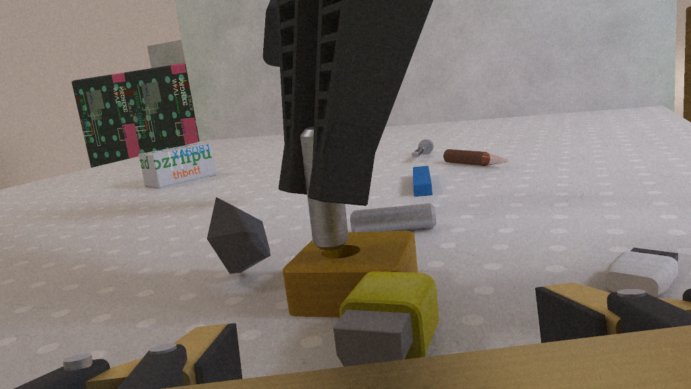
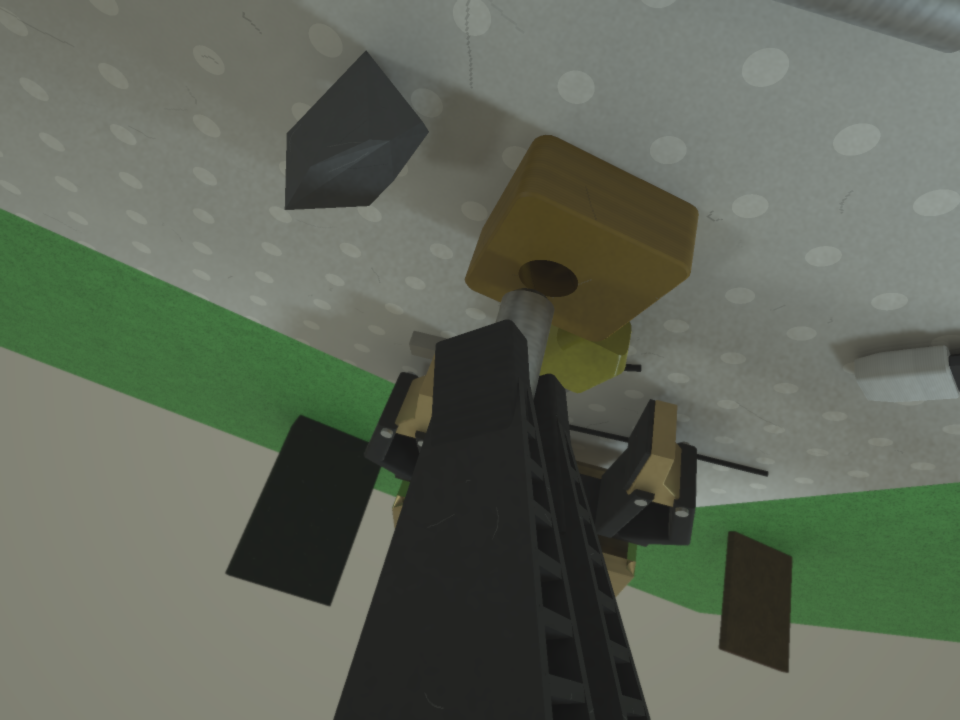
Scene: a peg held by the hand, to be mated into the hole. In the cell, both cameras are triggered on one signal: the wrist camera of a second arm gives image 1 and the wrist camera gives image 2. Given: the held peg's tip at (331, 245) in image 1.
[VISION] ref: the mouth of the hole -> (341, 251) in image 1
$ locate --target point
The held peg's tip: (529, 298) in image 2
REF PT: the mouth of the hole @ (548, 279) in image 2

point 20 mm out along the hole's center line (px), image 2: (528, 351)
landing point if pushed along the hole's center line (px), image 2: (533, 285)
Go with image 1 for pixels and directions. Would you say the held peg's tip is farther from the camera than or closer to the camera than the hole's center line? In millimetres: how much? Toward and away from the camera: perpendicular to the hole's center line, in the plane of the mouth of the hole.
closer, 4.0 mm
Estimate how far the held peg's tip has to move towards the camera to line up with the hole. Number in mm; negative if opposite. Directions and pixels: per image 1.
-4.0
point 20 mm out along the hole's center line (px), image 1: (334, 198)
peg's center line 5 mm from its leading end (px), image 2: (525, 316)
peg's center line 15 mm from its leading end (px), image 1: (326, 205)
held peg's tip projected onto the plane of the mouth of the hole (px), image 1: (332, 256)
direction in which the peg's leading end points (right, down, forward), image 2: [0.25, -0.88, 0.40]
